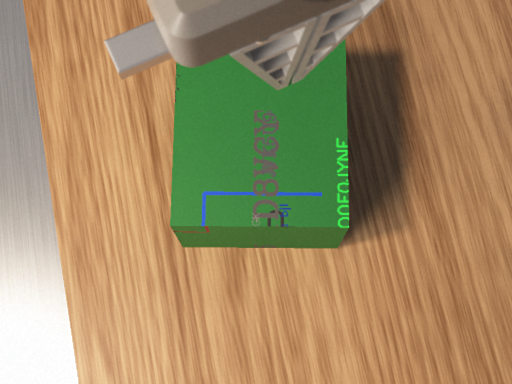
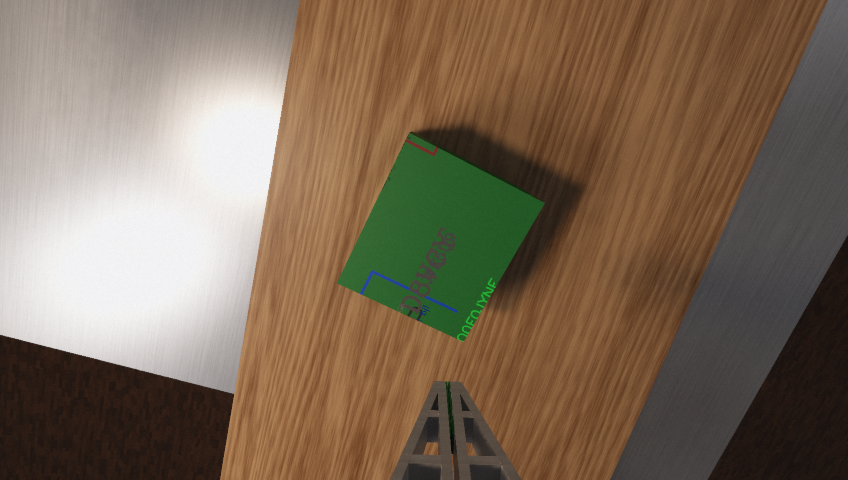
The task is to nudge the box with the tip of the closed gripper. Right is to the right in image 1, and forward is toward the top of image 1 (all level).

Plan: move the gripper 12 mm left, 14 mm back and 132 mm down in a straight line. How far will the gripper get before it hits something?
About 117 mm
